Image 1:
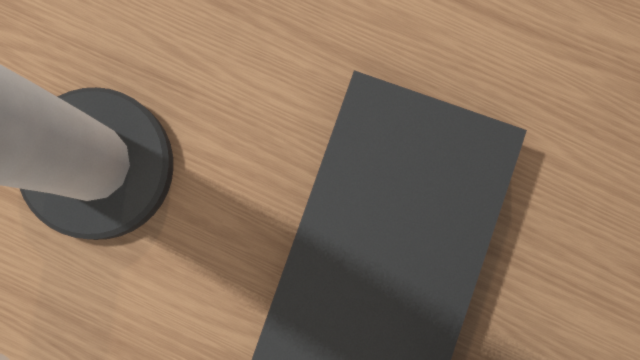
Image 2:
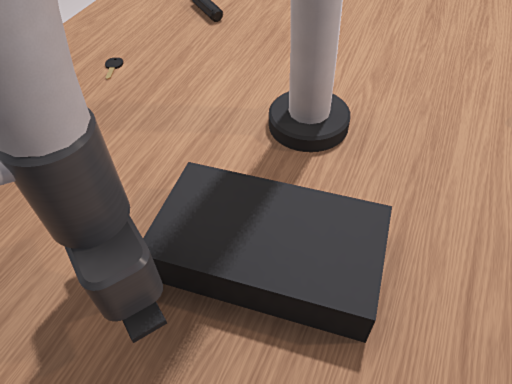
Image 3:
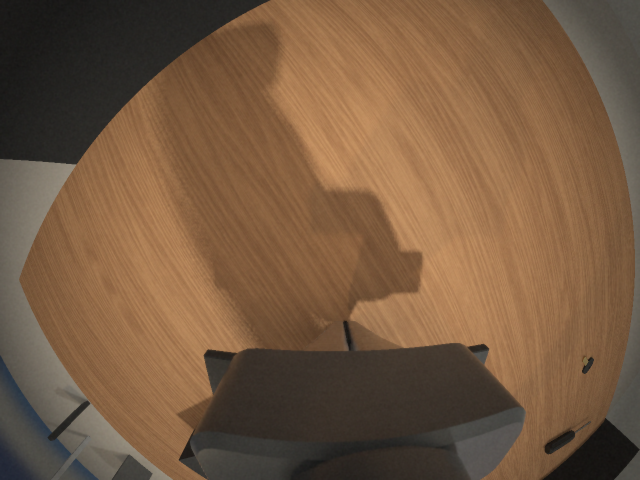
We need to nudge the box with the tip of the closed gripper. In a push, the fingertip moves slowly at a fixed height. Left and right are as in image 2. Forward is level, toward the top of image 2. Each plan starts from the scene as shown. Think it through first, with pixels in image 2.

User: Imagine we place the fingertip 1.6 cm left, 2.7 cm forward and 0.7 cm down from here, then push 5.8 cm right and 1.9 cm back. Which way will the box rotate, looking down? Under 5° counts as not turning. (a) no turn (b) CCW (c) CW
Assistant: Center of mass: (267, 242)
Path: (121, 267) to (186, 285)
Looking along the push, its line passes 5.0 cm right of the center of mass.
Pushing on the right turns it counterclockwise.
Answer: b

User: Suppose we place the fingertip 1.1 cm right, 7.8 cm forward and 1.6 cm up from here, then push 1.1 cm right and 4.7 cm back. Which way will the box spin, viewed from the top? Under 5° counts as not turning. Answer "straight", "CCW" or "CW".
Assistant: Center of mass: (267, 242)
Path: (155, 201) to (159, 247)
Looking along the push, its line passes 8.7 cm right of the center of mass.
Pushing on the right turns it counterclockwise.
Answer: CCW
